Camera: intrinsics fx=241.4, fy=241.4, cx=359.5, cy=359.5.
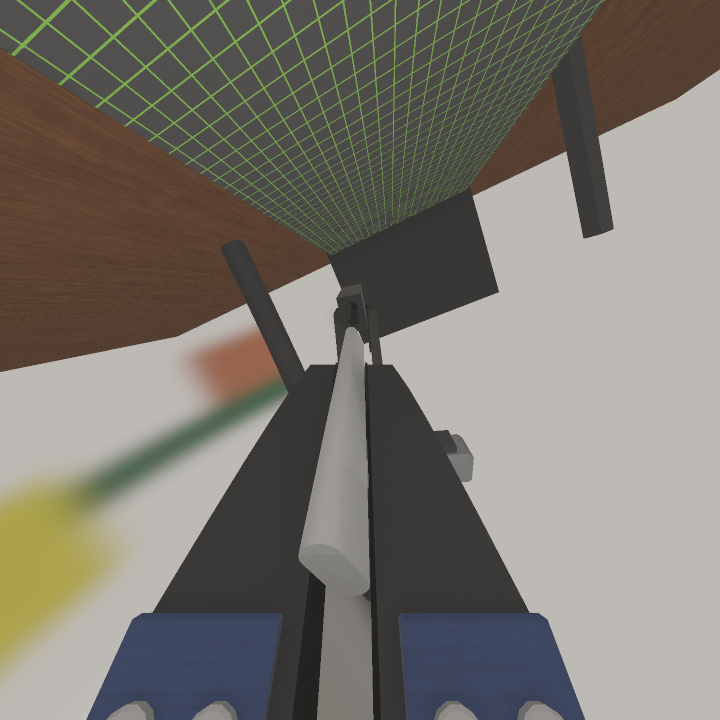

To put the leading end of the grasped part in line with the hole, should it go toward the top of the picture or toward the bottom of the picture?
Up

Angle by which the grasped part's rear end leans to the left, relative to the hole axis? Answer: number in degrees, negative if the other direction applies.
0

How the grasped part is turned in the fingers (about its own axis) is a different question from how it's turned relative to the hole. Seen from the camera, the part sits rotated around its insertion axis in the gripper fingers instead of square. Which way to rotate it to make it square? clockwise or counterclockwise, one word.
clockwise

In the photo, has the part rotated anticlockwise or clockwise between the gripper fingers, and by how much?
It has rotated 29° anticlockwise between the fingers.

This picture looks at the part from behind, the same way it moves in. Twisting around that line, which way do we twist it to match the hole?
Clockwise.

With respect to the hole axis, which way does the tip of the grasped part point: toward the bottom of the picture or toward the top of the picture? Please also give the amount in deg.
0 degrees
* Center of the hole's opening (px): [352, 314]
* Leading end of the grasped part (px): [354, 338]
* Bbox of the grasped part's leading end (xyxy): [345, 326, 363, 349]
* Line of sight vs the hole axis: 13 degrees
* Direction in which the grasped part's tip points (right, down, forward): [0.01, -0.40, 0.92]

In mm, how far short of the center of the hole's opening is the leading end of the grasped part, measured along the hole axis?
Can't tell exactly from nearly end-on: probably 17 to 30 mm. A side view would settle it.
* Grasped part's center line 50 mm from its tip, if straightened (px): [350, 407]
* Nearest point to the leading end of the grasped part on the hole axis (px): [350, 326]
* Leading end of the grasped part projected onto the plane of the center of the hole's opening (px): [355, 324]
